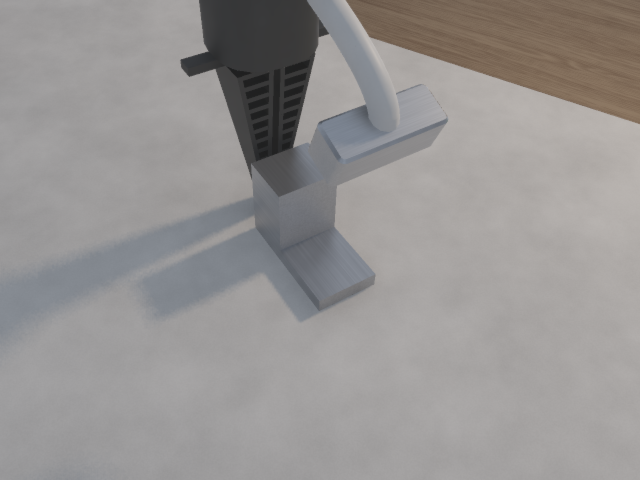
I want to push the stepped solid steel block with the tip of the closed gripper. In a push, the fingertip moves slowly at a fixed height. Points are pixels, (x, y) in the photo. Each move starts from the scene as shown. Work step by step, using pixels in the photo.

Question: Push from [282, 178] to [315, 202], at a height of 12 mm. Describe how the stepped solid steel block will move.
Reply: Center of mass: [300, 214]
Looking along the push, its line passes 23 mm left of the center of mass.
Pushing on the left turns it clockwise.
Answer: It slides, and turns clockwise by about 10° (seen from above).

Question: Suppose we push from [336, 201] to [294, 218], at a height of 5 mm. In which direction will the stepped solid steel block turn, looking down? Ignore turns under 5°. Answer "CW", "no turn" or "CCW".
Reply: Center of mass: [300, 214]
Looking along the push, its line passes 14 mm right of the center of mass.
Pushing on the right turns it counterclockwise.
Answer: CCW

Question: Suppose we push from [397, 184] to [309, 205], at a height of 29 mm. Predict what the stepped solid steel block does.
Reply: Center of mass: [300, 214]
The line of the push goes through the center of mass.
That leaves almost no lever to turn it.
Answer: It slides along with almost no turn.

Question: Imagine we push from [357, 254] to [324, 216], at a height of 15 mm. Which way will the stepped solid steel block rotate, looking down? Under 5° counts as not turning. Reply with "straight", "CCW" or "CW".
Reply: Center of mass: [300, 214]
Looking along the push, its line passes 16 mm right of the center of mass.
Pushing on the right turns it counterclockwise.
Answer: CCW

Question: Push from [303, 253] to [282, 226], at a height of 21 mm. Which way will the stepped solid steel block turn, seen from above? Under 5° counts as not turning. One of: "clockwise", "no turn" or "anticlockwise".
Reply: Center of mass: [300, 214]
Looking along the push, its line passes 14 mm left of the center of mass.
Pushing on the left turns it clockwise.
Answer: clockwise

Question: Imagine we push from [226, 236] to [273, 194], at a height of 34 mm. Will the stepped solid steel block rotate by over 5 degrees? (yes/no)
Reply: Center of mass: [300, 214]
Looking along the push, its line passes 18 mm left of the center of mass.
Pushing on the left turns it clockwise.
Answer: yes
